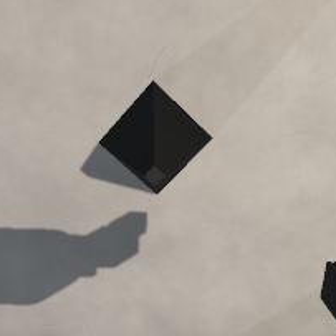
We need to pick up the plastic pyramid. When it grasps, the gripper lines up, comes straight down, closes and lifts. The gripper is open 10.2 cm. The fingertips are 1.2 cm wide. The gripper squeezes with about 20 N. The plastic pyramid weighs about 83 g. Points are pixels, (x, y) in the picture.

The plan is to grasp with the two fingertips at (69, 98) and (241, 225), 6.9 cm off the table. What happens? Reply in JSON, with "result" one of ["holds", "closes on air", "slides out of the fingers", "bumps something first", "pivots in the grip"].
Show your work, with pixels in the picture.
Way in: clear.
The fingers overlap it by 2.0 cm from their tips.
Width at the pads: 1.7 cm
Once gripped, the pads press on it about 15° from head-on.
Weight: about 83 g
Center of mass: (155, 147), 0.2 cm horizontally from the middle of where it's gripped
The pads can hold that.
Answer: {"result": "holds"}
